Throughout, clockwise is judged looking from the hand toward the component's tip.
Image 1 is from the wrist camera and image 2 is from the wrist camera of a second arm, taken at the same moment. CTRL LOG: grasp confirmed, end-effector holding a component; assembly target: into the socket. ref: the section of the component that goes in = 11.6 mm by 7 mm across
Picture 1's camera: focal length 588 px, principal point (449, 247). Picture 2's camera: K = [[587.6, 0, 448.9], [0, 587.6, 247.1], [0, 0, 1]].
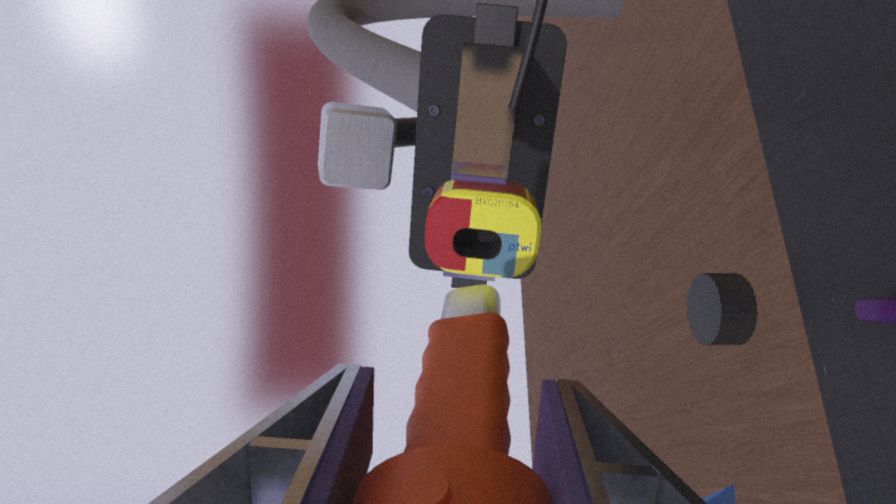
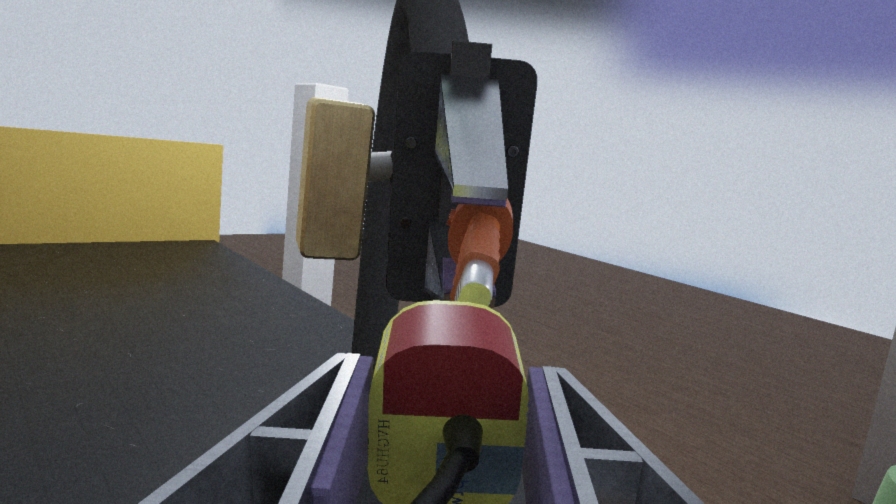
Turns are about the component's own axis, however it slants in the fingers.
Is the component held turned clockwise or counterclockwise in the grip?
Counterclockwise
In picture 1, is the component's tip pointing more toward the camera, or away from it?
Away
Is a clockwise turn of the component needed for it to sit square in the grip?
Yes
